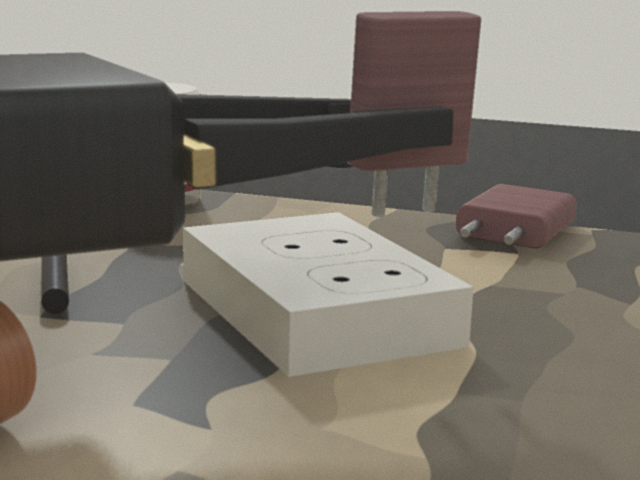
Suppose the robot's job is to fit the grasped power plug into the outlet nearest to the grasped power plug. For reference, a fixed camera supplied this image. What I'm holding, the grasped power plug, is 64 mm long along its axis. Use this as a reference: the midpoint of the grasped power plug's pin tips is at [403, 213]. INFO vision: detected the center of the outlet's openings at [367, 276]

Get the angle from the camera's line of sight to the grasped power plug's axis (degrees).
72
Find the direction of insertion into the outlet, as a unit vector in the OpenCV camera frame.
[-0.03, 0.96, 0.29]
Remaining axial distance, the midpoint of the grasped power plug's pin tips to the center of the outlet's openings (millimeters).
20.2 mm
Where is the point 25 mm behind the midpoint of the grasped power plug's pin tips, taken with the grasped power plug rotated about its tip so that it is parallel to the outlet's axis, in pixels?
[407, 137]
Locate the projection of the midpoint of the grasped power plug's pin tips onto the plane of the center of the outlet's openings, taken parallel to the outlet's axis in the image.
[400, 272]
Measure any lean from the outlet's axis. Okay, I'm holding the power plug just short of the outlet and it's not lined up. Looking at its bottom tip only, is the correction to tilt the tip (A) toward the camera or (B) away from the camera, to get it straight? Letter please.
A
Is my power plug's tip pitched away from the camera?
Yes.
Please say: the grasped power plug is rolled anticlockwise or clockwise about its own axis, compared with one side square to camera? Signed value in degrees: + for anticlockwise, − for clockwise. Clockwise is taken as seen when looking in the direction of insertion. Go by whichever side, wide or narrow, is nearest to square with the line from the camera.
31
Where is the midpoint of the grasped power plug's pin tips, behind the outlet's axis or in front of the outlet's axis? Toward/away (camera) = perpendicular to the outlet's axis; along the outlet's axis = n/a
Behind
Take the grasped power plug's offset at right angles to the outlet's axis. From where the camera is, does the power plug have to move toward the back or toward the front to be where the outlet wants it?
front
